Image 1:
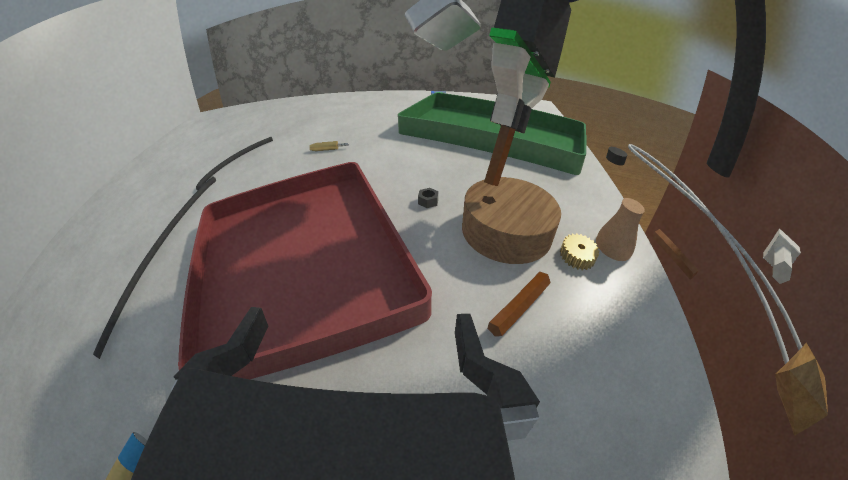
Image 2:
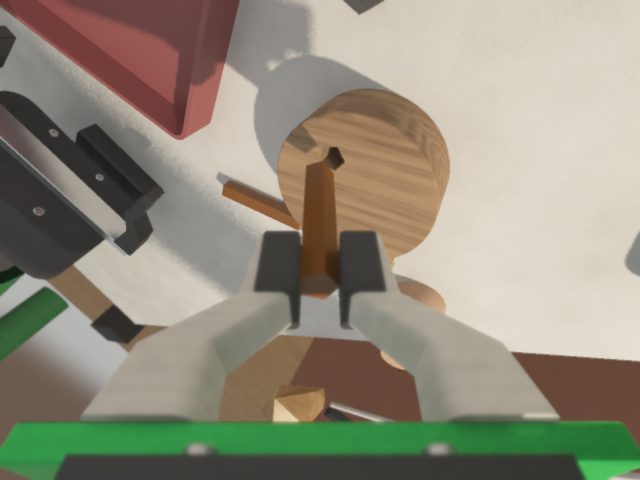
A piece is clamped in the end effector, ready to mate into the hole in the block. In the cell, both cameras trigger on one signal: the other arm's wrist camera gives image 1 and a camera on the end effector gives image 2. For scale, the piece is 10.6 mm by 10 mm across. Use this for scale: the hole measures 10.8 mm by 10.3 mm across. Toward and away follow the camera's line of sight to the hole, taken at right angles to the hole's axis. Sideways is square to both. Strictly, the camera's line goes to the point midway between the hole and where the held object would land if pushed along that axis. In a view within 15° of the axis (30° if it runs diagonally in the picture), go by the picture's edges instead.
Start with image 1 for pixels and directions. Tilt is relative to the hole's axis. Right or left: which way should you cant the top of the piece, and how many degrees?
Left, 9.6 degrees
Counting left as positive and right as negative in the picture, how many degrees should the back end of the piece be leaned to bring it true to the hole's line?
9.6°
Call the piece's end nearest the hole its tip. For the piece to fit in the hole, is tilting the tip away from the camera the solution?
Yes
